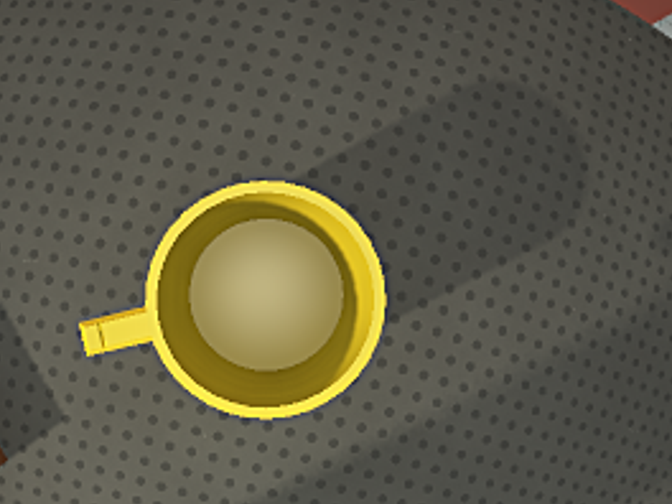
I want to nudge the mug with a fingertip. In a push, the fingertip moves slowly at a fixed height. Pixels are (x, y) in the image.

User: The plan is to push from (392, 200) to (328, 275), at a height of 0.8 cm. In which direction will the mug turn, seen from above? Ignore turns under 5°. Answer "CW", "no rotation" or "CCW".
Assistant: CW
